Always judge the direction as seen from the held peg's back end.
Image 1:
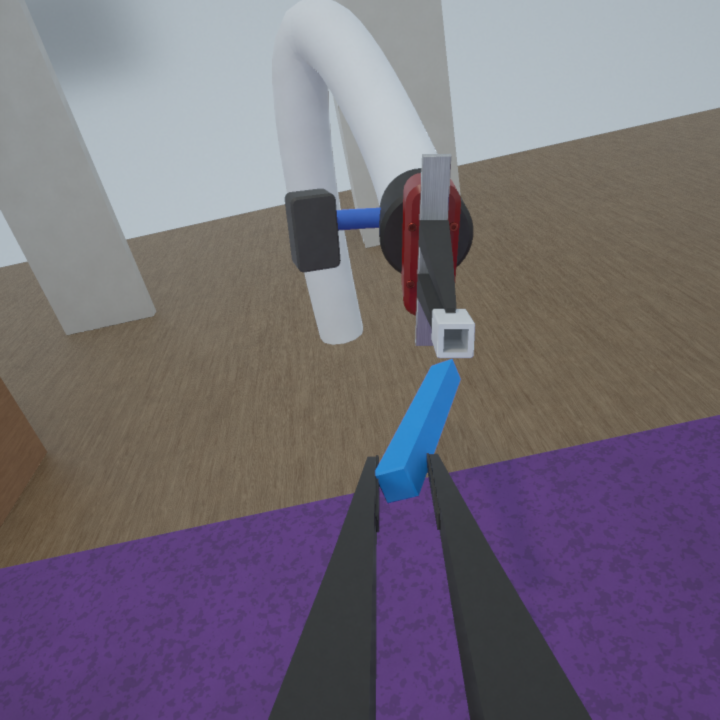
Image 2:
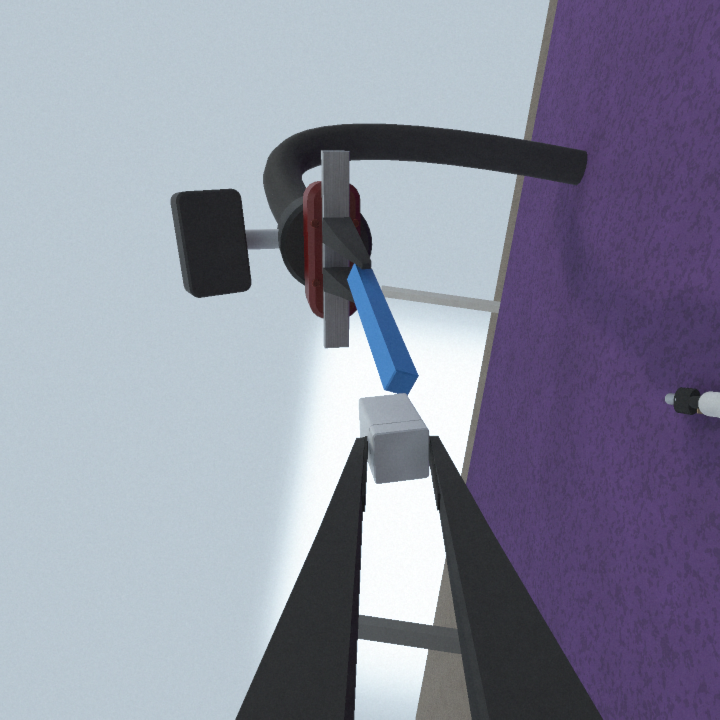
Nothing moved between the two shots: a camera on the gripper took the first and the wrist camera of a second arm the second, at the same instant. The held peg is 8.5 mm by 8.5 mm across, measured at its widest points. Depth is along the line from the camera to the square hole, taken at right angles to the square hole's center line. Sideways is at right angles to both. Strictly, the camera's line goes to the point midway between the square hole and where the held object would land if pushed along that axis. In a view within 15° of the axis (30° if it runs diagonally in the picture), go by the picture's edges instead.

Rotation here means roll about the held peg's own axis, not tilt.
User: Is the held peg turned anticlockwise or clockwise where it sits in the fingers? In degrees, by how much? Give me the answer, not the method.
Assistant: Anticlockwise, 21 degrees
